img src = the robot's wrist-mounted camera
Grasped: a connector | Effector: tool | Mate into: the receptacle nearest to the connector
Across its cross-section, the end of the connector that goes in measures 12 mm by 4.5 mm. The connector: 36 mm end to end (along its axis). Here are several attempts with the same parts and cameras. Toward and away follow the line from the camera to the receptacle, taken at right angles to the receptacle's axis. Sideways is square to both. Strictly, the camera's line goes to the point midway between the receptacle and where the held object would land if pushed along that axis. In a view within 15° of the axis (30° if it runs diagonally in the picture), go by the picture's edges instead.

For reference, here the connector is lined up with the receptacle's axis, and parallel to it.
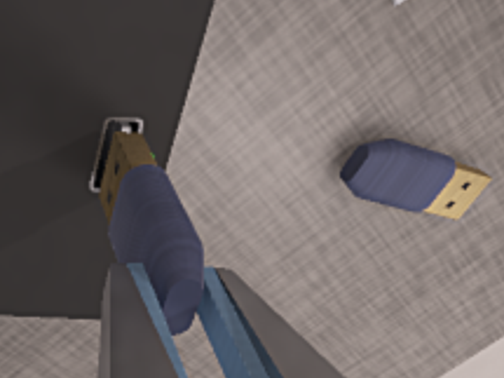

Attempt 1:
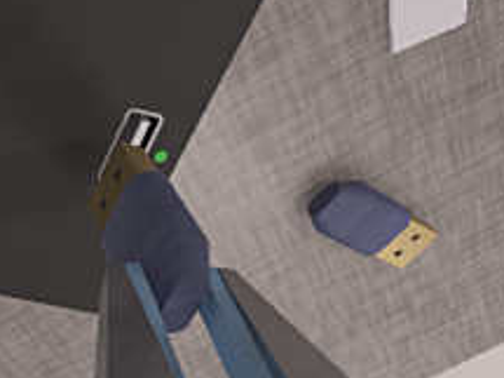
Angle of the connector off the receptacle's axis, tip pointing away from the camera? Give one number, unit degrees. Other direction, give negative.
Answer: 4
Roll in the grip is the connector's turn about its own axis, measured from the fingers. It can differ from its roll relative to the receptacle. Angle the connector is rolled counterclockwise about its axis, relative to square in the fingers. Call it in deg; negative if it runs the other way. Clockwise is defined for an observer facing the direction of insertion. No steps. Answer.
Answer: -13
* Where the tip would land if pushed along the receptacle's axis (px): x=110, y=163

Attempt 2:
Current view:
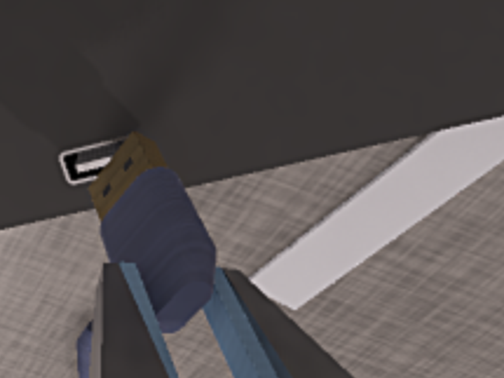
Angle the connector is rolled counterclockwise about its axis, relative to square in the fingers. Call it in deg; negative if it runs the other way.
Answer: -25
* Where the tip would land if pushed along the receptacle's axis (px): x=121, y=153

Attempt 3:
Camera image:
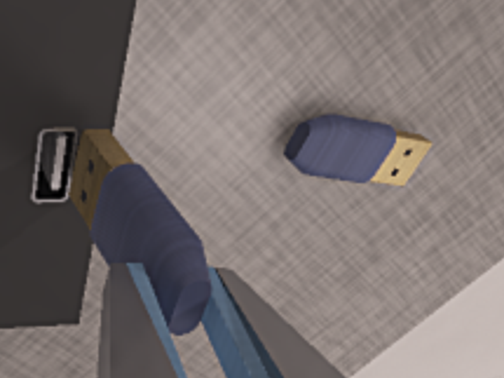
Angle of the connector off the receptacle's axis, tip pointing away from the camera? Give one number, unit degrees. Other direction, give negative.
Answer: -4
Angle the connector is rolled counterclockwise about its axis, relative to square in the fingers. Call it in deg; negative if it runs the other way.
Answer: 0
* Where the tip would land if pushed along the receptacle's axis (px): x=83, y=154

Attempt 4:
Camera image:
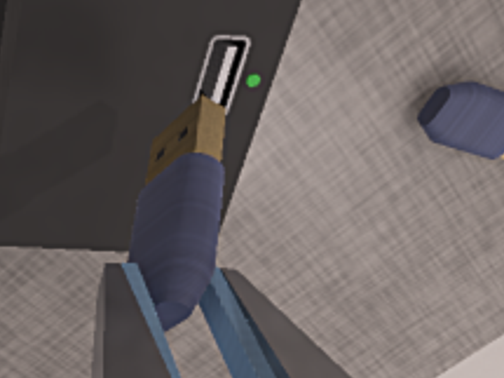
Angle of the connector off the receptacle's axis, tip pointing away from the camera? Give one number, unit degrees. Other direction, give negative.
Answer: -3
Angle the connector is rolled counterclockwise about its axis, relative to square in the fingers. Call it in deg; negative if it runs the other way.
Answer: -18
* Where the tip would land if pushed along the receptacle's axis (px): x=169, y=94

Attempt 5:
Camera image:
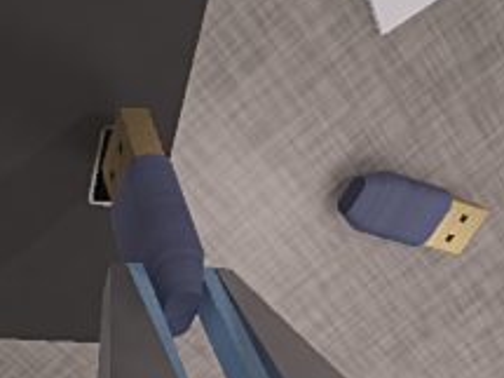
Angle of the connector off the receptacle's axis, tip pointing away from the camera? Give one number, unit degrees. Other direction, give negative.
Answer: -14
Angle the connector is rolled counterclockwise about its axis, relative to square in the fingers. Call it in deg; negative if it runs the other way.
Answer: 1
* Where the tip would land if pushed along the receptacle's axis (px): x=119, y=132
